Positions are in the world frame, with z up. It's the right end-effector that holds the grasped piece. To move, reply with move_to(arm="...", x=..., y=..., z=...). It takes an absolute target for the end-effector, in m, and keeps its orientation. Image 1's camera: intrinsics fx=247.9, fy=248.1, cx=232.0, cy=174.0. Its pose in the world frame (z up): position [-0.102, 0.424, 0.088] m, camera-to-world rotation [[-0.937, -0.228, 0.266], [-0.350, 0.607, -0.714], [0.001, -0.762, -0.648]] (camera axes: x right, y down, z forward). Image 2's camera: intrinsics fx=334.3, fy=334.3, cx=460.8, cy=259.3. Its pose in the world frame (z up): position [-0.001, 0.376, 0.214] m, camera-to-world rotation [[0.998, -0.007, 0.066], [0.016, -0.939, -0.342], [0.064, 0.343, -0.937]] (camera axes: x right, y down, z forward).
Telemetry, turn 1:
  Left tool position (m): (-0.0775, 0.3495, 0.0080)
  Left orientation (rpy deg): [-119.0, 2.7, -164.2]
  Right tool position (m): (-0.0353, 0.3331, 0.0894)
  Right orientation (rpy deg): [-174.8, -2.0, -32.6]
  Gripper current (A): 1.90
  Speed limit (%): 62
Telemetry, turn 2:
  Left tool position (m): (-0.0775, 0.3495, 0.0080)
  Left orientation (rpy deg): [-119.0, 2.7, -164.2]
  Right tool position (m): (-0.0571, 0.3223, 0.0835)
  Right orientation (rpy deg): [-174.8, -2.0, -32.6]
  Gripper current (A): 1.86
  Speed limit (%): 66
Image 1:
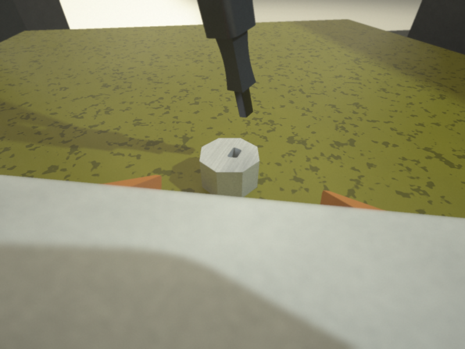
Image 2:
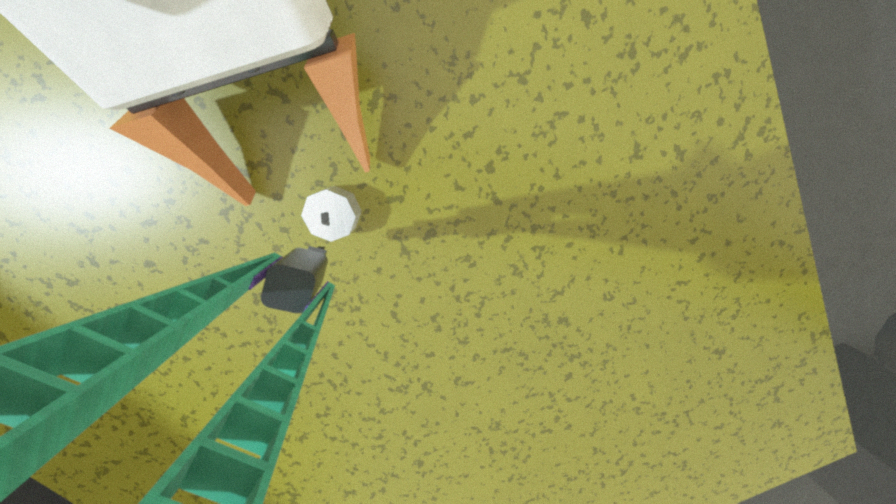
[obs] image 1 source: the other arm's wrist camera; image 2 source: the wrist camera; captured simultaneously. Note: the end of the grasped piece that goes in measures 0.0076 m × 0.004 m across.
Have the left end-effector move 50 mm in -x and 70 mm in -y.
move_to(arm="left", x=-0.1275, y=0.2795, z=0.0080)
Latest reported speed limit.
66%
